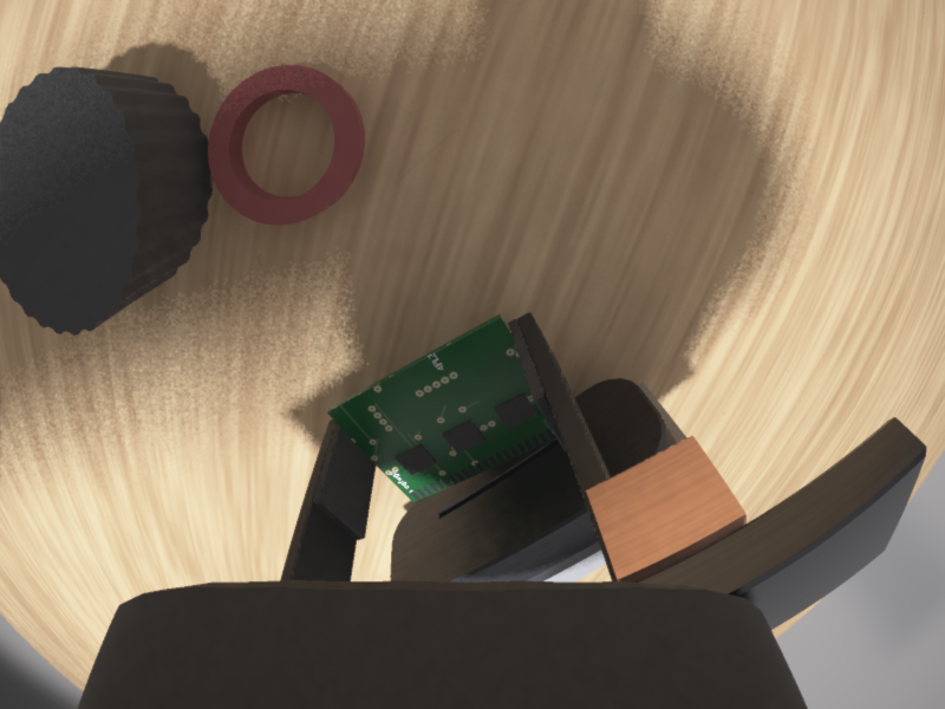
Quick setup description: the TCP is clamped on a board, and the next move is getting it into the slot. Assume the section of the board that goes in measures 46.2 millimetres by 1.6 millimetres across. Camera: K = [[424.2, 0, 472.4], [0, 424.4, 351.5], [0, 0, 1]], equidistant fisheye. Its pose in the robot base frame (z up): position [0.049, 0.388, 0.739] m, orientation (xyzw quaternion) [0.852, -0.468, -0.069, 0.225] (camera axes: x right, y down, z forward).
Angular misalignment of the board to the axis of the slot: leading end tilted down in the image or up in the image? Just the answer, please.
down
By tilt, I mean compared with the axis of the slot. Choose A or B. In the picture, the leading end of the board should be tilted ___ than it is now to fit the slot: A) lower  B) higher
B
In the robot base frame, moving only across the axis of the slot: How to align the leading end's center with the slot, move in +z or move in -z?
+z
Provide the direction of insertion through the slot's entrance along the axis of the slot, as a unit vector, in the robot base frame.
[-0.30, -0.95, 0.00]
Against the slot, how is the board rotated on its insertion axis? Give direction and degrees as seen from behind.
Clockwise 2.1°
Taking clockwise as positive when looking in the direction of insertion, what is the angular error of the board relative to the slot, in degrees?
2.1°
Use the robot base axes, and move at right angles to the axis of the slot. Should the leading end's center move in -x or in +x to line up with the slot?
+x
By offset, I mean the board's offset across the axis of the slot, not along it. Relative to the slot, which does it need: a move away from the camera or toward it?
toward
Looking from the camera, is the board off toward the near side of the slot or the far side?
Far side
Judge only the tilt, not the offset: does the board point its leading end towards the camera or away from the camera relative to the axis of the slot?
away
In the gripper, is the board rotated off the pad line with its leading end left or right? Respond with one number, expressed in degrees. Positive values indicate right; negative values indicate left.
0.0
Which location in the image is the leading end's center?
[486, 468]
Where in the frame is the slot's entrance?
[507, 473]
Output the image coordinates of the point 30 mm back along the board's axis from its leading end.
[422, 386]
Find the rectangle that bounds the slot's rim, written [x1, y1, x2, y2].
[439, 421, 582, 517]
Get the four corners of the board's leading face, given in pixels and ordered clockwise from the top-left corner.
[414, 498], [564, 429], [566, 433], [414, 502]
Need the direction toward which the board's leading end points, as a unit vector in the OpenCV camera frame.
[0.50, 0.75, 0.44]
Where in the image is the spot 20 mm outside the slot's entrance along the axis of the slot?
[457, 429]
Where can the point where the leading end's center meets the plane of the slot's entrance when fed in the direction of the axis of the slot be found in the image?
[495, 476]
